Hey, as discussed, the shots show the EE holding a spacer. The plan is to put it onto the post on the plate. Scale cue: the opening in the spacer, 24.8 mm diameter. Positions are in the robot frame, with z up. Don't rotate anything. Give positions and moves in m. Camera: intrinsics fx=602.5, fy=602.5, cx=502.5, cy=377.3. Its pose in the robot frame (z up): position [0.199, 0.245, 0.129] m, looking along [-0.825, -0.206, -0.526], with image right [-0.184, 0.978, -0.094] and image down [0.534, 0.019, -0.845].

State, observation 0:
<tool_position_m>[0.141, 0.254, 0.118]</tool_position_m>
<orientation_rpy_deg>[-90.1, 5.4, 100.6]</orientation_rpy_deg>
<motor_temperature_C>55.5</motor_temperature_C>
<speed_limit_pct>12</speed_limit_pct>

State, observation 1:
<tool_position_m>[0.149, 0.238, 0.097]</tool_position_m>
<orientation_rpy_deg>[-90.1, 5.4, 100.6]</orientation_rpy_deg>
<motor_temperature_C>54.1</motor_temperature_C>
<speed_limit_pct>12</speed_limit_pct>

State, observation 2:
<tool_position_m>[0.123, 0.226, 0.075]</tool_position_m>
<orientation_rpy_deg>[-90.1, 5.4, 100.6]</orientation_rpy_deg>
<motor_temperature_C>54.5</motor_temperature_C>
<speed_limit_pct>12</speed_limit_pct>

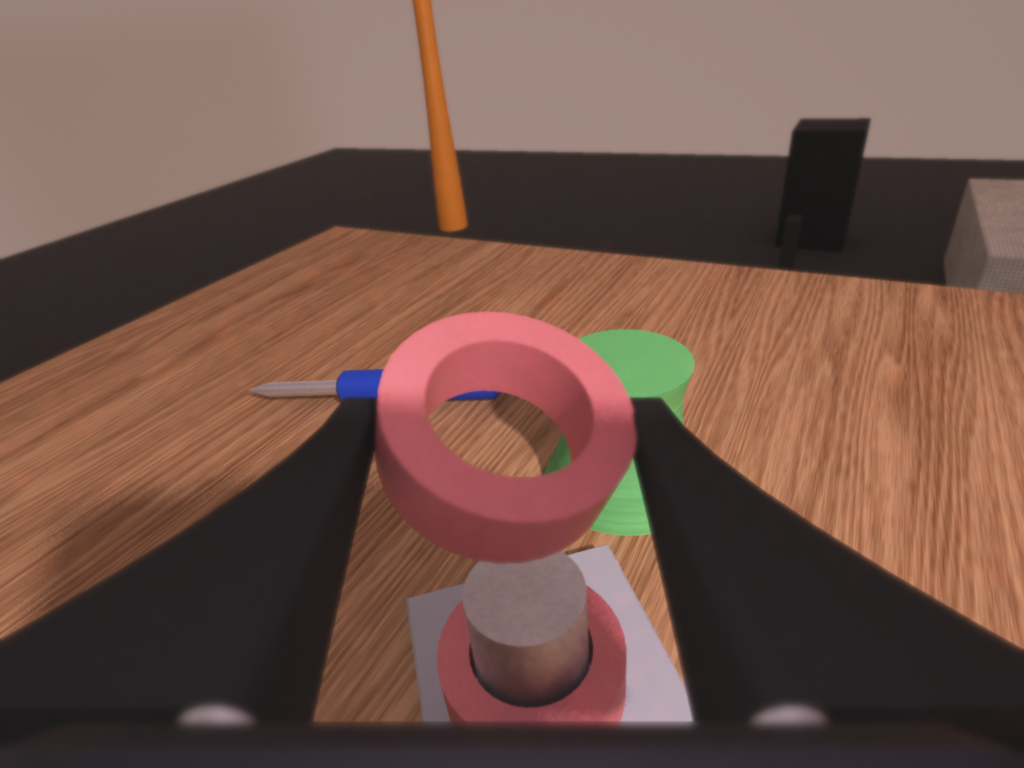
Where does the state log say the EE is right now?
[0.123, 0.226, 0.075]

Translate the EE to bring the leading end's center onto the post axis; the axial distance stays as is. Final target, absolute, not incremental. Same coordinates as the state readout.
[0.124, 0.228, 0.075]

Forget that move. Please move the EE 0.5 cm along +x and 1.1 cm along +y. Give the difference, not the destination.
[0.005, 0.011, 0.000]
